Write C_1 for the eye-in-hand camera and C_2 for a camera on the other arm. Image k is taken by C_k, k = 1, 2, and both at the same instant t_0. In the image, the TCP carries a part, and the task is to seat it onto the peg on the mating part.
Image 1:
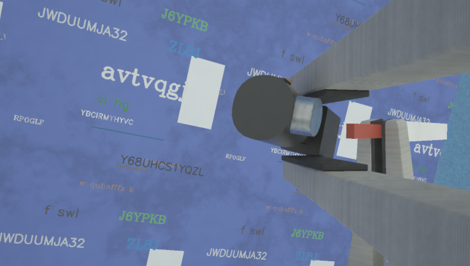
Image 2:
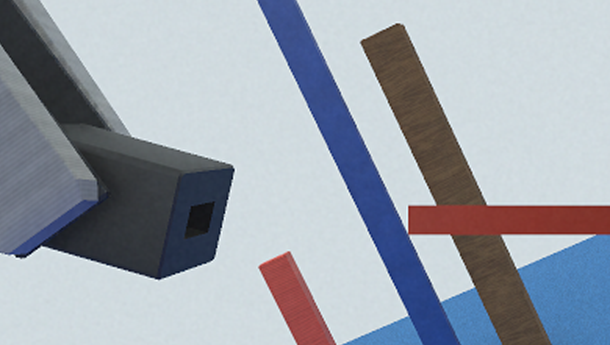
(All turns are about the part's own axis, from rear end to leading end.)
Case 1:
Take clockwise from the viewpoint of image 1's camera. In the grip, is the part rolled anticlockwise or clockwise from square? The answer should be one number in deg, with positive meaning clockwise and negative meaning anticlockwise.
8
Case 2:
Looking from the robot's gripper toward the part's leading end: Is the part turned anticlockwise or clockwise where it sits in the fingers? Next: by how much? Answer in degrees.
clockwise, 8°
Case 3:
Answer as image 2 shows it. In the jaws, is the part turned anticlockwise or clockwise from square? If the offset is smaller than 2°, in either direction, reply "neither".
anticlockwise
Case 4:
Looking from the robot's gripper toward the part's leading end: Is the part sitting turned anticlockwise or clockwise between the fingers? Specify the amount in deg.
clockwise, 8°
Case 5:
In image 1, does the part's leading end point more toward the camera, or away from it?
away
